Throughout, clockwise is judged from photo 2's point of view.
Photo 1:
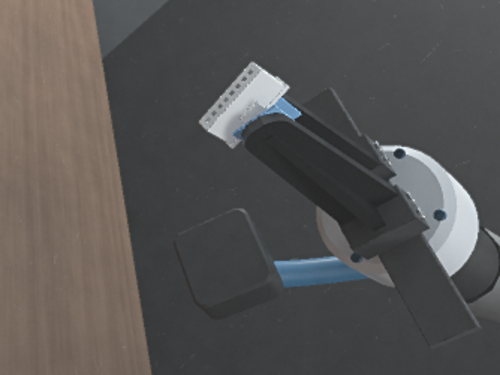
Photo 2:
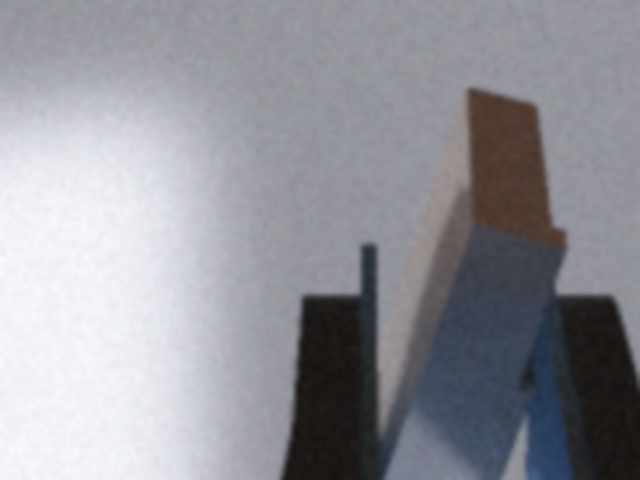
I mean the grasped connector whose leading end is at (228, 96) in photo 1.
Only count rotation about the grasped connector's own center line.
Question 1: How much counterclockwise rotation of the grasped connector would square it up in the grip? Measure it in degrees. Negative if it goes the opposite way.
+15.6
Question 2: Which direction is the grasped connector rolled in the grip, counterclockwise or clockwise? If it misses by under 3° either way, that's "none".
clockwise
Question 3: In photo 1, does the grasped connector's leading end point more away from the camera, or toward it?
toward
